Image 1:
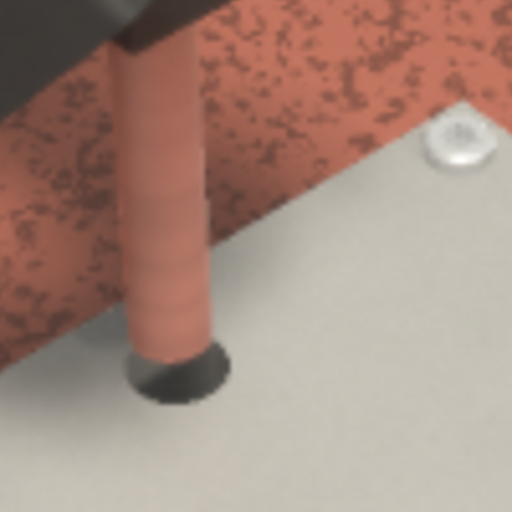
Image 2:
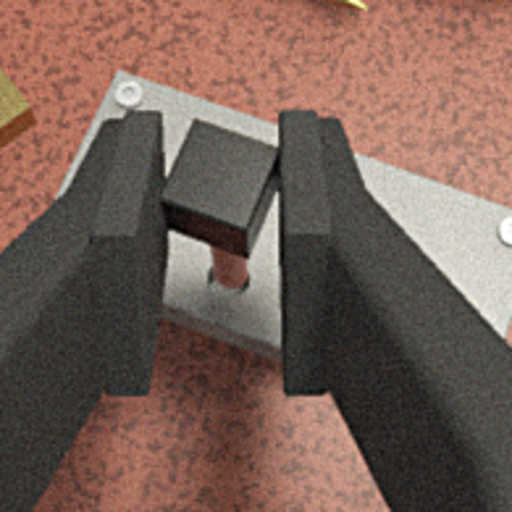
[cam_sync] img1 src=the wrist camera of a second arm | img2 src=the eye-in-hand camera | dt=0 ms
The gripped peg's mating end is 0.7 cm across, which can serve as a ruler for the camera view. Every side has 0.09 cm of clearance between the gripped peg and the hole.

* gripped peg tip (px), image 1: [170, 333]
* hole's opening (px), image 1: [177, 367]
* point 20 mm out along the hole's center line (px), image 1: [166, 186]
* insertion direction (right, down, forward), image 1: [0.04, 0.66, 0.75]
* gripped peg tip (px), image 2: [231, 271]
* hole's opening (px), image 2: [228, 278]
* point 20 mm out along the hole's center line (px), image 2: [224, 246]
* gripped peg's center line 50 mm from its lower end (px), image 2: [220, 175]
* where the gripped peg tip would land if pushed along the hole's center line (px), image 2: [232, 278]
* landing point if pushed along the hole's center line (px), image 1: [172, 372]

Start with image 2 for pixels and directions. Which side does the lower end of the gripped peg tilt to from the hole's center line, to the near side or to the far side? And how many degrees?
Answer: 0°

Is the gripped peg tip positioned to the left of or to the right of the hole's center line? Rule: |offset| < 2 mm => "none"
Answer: none

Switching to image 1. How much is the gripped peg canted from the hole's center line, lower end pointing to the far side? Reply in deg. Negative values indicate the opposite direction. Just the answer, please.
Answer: 0

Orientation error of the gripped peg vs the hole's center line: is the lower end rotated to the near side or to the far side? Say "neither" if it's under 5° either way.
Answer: neither
